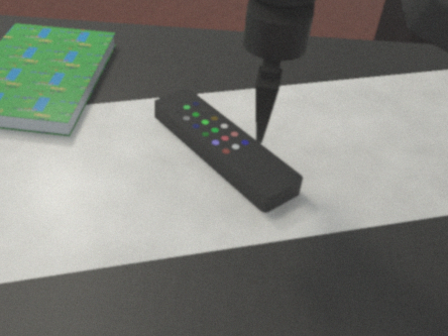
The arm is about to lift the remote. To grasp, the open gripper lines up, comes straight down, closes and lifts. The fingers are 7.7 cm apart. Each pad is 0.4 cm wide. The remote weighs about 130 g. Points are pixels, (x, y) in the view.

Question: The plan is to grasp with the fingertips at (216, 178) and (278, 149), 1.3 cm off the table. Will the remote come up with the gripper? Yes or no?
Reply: Yes
